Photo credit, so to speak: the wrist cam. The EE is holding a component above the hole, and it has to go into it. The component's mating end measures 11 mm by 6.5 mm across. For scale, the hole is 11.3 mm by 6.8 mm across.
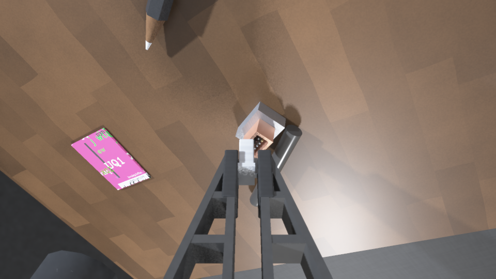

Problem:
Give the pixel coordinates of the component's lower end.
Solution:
x=246, y=147

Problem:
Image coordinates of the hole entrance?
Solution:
x=256, y=145

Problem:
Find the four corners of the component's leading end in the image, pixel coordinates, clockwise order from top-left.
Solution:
x=239, y=138, x=253, y=138, x=253, y=155, x=239, y=155

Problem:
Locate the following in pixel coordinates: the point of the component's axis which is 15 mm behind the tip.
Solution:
x=246, y=172

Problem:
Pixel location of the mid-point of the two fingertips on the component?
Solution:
x=247, y=161

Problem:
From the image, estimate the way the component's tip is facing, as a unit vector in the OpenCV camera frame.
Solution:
[0.00, -0.70, 0.72]

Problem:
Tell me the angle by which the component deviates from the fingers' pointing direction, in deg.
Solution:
0.0°

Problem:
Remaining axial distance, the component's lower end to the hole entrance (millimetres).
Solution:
5.2 mm

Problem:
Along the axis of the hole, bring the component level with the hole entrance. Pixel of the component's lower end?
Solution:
x=248, y=140

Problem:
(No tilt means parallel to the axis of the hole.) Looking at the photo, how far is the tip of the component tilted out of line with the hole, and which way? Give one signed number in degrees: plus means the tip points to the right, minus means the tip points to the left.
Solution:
-10.2°

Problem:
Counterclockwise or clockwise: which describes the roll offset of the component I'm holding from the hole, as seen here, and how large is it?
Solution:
Counterclockwise, 33.3°.

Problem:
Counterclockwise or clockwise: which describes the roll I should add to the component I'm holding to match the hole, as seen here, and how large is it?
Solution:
Clockwise, 33.3°.

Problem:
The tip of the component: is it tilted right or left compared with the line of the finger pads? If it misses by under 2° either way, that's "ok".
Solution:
ok

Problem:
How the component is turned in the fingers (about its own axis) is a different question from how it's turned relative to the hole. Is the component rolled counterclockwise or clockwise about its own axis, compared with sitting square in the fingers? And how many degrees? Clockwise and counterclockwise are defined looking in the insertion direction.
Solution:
0.0°

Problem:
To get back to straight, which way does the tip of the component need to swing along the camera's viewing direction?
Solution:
Away from the camera

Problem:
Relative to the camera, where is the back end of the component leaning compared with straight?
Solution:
Away from the camera
